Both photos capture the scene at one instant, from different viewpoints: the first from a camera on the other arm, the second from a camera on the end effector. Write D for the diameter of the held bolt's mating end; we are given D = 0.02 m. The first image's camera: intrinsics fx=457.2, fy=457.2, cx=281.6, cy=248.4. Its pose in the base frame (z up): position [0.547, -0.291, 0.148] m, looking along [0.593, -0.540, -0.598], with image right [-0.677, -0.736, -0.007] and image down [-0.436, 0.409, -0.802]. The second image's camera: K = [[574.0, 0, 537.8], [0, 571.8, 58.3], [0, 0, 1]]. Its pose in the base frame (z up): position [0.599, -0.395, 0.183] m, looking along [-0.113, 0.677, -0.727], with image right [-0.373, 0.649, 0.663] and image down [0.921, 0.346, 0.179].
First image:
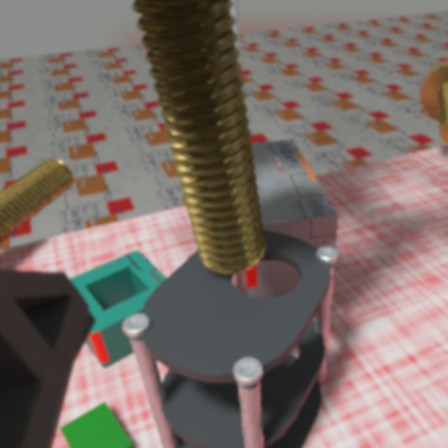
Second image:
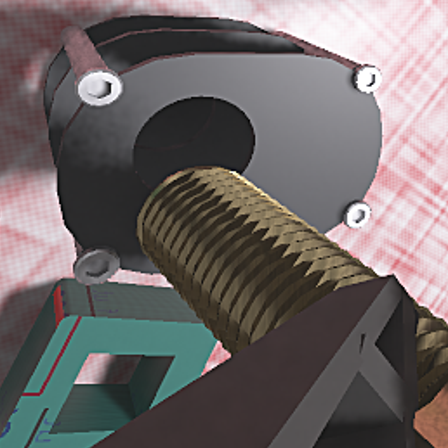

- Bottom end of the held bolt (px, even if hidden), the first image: (233, 252)
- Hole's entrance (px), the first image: (266, 274)
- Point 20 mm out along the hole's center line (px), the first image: (264, 216)
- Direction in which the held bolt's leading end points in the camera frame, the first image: [0.07, 0.72, 0.69]
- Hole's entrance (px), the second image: (197, 148)
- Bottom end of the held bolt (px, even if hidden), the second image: (194, 212)
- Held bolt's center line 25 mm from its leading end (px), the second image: (253, 265)
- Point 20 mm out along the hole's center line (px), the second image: (225, 183)
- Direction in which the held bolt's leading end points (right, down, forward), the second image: [-0.76, -0.18, 0.63]
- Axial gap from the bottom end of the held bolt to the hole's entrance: 3.7 mm
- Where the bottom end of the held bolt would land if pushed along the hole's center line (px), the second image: (190, 205)
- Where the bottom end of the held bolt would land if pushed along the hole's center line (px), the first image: (234, 261)
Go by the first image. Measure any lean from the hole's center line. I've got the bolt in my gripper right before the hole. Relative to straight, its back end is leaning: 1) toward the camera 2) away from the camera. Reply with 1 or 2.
1
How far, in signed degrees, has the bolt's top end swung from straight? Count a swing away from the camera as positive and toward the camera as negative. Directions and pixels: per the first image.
-7°
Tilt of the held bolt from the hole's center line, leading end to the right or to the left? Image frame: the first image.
Right
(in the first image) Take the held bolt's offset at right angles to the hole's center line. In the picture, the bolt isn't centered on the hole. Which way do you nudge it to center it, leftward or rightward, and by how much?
Rightward, 9.4 mm
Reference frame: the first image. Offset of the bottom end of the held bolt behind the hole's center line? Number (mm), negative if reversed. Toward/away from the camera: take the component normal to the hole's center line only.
6.9
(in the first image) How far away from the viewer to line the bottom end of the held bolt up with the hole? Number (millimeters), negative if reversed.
-6.9
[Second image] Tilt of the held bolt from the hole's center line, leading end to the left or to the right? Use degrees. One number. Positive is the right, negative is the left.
-8
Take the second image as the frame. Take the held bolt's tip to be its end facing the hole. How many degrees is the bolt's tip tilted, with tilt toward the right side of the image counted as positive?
-8°
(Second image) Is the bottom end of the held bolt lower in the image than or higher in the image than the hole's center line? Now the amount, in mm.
11.3 mm lower
